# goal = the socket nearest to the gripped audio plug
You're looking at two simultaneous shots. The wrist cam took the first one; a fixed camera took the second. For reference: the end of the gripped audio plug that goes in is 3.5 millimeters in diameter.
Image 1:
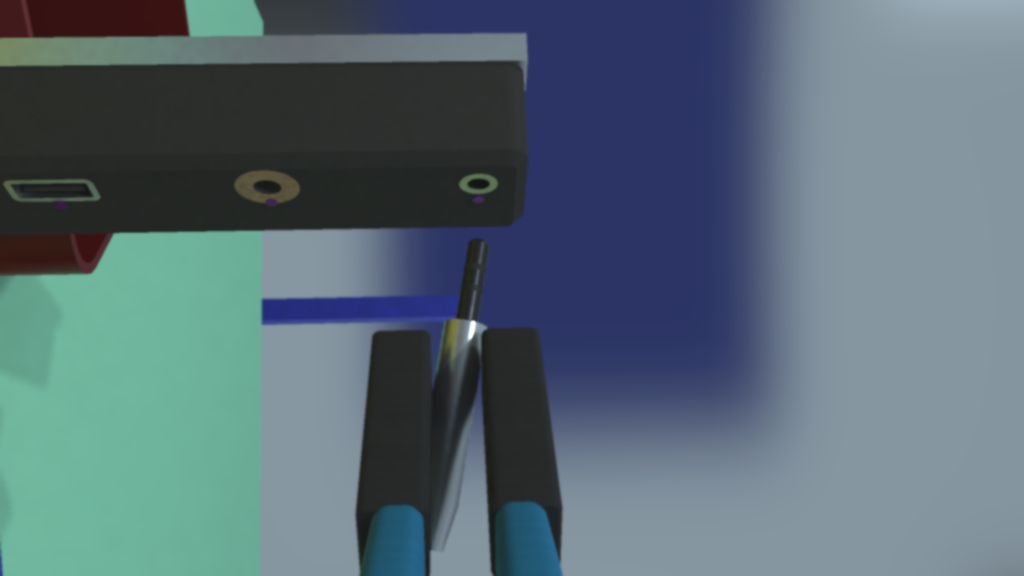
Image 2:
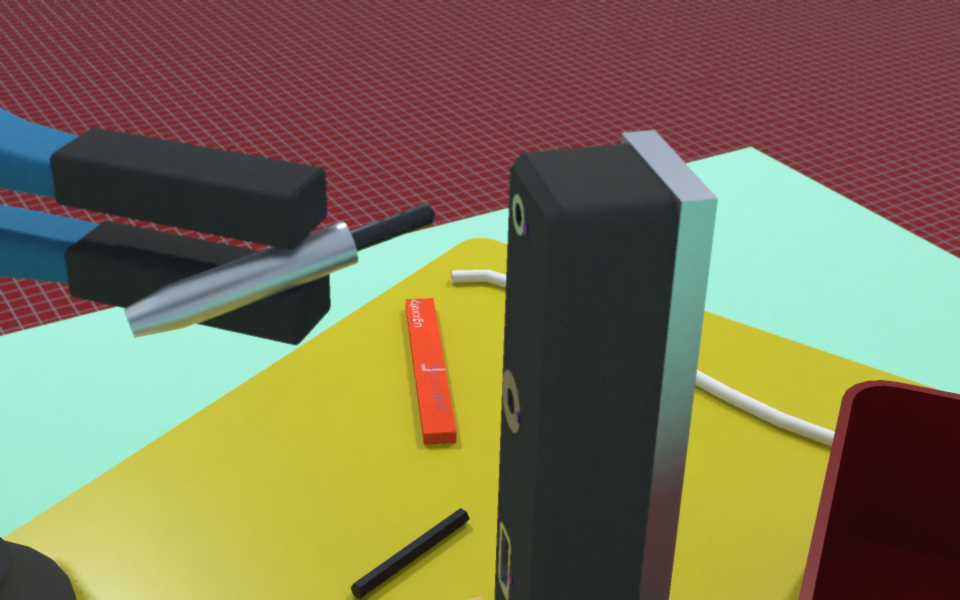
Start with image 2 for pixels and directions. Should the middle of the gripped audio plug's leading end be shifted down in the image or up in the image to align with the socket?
Down
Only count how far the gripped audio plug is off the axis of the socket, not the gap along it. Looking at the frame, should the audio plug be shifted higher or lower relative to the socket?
Lower
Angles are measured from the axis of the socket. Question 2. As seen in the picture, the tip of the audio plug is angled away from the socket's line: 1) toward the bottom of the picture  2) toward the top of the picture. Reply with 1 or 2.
2
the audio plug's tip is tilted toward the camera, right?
no
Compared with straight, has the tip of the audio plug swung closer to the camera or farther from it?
farther
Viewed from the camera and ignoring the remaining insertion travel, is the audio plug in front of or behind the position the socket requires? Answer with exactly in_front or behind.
behind
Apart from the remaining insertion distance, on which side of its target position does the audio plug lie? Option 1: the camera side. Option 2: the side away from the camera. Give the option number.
2
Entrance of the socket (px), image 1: [478, 183]
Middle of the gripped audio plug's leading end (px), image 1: [479, 241]
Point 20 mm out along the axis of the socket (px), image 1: [481, 291]
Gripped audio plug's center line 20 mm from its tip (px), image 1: [459, 361]
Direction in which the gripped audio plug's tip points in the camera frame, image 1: [0.15, -0.96, 0.25]
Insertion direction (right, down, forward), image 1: [-0.04, -0.91, 0.42]
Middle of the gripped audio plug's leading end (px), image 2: [431, 212]
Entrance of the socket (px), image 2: [518, 214]
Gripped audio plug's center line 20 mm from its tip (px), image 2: [313, 256]
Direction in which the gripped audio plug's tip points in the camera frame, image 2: [0.89, -0.35, 0.28]
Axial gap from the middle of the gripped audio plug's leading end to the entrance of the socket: 13 mm
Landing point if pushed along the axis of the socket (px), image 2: [511, 204]
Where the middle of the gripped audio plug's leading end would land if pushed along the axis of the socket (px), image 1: [477, 171]
